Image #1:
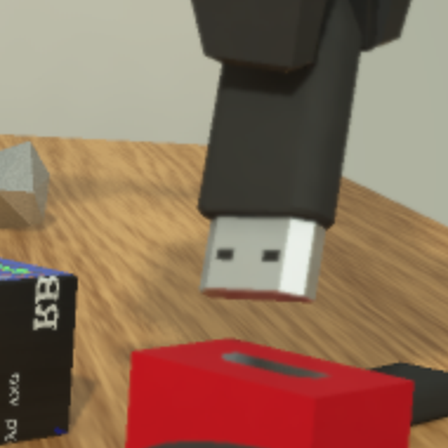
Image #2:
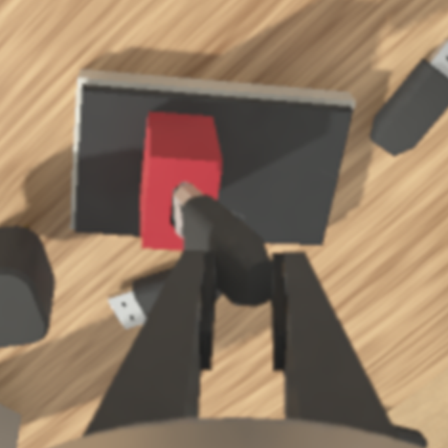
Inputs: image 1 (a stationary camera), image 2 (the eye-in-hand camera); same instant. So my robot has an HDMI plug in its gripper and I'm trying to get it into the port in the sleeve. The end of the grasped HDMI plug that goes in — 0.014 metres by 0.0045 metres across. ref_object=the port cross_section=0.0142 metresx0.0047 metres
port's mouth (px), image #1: (270, 365)
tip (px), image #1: (251, 296)
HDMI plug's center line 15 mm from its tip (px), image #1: (272, 172)
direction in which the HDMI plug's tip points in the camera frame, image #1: [-0.19, 0.95, -0.24]
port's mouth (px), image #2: (180, 207)
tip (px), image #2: (183, 211)
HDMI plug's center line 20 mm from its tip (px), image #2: (219, 246)
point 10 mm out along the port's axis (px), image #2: (182, 228)
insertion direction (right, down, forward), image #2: [-0.13, -0.37, 0.92]
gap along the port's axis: 8 mm
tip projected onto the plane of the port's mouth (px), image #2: (181, 195)
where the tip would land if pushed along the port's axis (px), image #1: (247, 360)
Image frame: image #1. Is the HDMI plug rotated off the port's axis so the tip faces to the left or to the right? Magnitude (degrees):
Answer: left, 5°
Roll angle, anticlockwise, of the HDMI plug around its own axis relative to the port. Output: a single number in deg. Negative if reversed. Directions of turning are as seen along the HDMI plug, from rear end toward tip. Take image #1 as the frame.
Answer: +8
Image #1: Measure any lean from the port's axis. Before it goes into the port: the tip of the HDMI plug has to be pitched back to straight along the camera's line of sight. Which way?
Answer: Away from the lens
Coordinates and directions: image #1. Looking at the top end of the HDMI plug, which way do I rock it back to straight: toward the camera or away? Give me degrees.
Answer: Toward the camera, 21°
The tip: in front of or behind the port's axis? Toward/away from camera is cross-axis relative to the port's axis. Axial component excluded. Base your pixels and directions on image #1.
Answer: behind
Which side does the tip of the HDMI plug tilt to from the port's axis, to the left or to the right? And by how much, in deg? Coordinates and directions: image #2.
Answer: left, 21°
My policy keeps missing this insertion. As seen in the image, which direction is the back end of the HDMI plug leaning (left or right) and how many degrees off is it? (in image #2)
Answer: Right, 21 degrees
